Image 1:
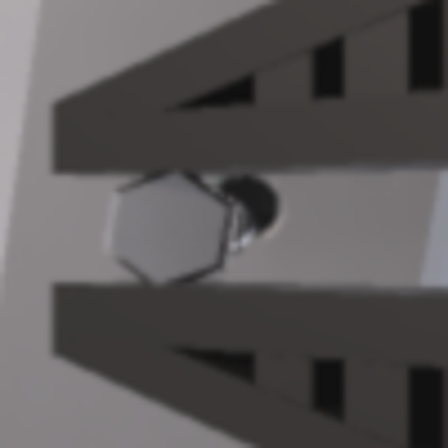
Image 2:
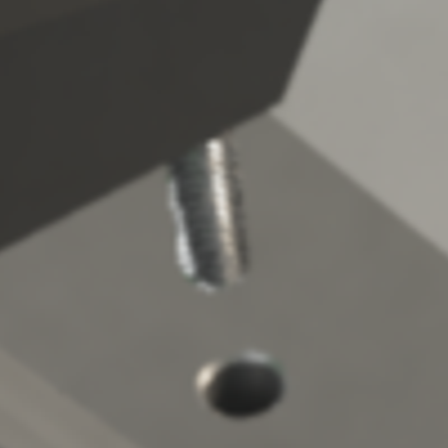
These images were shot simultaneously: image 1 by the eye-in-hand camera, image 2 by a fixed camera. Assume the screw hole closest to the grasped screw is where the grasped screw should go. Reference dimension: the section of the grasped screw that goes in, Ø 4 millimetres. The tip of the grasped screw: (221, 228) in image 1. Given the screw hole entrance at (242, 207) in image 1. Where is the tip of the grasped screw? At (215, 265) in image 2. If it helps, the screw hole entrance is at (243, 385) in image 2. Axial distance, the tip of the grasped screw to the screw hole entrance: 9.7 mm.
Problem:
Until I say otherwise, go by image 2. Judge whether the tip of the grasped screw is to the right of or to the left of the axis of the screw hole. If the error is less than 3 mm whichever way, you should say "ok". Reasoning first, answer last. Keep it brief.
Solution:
Tip at (215, 265), screw hole at (243, 385)
Gap along the axis ≈ 9.7 mm
Pushed straight in, it lands at (234, 382)
Its miss has a component of 8.4 px left
Scale that way ≈ 16.9 px/mm
Offset = 8.4 / 16.9 = 0.5 mm
Final answer: ok
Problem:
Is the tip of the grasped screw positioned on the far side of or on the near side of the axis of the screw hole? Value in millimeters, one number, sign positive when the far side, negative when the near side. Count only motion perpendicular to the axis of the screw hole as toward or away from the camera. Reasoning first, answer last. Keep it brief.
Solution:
Tip at (215, 265), screw hole at (243, 385)
Gap along the axis ≈ 9.7 mm
Pushed straight in, it lands at (234, 382)
Its miss has a component of 4.5 px to the far side
Scale that way ≈ 11.88 px/mm
Offset = 4.5 / 11.88 = 0.4 mm
Final answer: 0.4
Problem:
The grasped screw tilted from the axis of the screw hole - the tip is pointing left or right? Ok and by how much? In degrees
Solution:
1° left
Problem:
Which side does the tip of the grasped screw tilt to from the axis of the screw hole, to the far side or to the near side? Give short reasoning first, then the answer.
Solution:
If it were straight, the grasped screw would be seen about 47° from end-on
It's seen about 40° from end-on
Its back end leans 47 - 40 = 7° to the near side, so its tip points to the far side
Final answer: Far side
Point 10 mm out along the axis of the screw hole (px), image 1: (218, 220)
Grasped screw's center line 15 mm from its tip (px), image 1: (197, 228)
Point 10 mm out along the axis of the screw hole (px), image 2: (224, 264)
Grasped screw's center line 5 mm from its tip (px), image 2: (208, 209)
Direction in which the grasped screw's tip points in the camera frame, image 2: [0.00, 0.65, 0.76]
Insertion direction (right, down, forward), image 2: [0.03, 0.73, 0.68]
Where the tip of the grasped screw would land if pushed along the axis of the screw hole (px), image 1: (244, 215)
